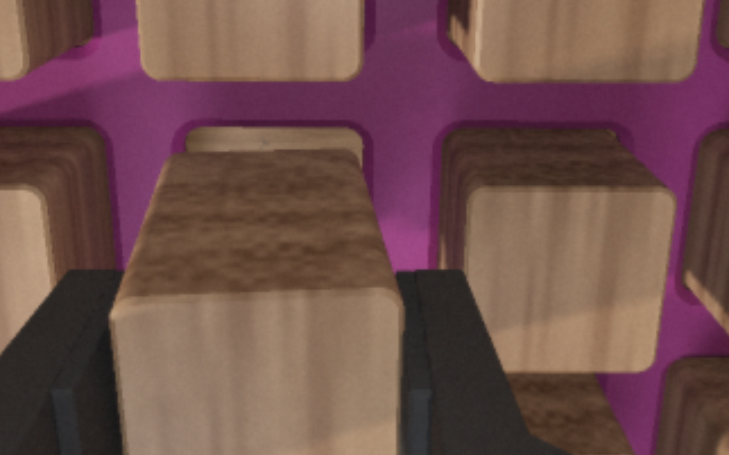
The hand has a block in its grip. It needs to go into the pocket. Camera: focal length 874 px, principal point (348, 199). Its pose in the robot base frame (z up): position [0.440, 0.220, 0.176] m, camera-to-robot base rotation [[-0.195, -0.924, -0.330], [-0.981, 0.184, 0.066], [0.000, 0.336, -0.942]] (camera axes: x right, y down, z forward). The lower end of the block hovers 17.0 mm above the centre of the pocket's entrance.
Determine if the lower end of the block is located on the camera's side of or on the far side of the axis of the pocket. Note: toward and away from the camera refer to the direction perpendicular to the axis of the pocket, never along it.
Camera's side

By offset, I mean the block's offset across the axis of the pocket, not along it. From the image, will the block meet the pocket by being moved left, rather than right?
No

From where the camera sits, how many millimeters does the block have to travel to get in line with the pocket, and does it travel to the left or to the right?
0.7 mm, to the right

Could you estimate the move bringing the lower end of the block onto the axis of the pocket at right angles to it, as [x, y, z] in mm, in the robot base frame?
[-2.2, 0.2, 0.0]

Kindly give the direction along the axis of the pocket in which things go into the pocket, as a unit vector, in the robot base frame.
[0.00, 0.00, -1.00]

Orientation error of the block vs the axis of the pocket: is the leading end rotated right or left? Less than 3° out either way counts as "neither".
Left

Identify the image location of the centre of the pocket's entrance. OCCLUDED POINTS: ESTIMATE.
(274, 215)

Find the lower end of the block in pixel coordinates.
(264, 239)

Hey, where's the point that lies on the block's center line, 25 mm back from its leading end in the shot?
(264, 308)

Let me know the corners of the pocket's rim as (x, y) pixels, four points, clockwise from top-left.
(180, 129), (363, 130), (361, 295), (191, 295)

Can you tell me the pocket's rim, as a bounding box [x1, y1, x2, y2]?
[180, 129, 363, 295]

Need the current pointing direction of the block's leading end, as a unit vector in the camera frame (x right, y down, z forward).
[-0.09, -0.35, 0.93]

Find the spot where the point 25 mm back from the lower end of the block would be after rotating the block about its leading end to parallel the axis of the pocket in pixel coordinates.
(249, 305)
